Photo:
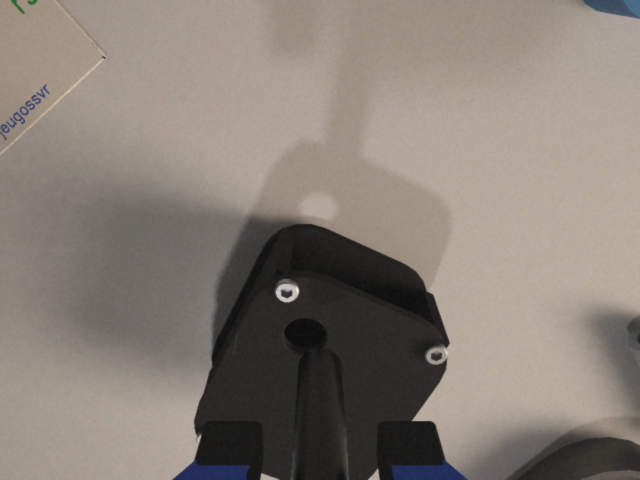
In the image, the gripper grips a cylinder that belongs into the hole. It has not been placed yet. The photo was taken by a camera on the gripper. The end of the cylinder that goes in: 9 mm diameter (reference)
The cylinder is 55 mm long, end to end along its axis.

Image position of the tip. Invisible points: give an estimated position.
(320, 366)
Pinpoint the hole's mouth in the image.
(304, 337)
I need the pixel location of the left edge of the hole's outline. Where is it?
(283, 336)
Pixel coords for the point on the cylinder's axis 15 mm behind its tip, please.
(320, 412)
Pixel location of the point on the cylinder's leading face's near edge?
(320, 347)
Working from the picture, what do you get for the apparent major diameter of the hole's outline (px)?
43
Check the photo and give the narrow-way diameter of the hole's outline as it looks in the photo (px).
36
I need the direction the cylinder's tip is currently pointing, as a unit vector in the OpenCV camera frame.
[0.00, -0.35, 0.94]
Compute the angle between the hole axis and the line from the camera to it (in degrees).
34.5
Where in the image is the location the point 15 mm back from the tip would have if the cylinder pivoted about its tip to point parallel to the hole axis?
(320, 417)
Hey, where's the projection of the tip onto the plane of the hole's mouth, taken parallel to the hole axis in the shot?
(320, 328)
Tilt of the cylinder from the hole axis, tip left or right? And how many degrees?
0.1 degrees right
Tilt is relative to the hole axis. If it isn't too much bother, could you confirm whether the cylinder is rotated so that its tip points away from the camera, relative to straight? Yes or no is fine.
Yes
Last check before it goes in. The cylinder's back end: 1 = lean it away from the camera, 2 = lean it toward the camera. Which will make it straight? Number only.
1
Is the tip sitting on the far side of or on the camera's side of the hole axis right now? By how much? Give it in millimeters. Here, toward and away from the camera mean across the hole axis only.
2.5 mm to the camera's side
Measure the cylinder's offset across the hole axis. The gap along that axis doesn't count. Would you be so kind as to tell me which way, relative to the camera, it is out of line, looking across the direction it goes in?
Toward the camera
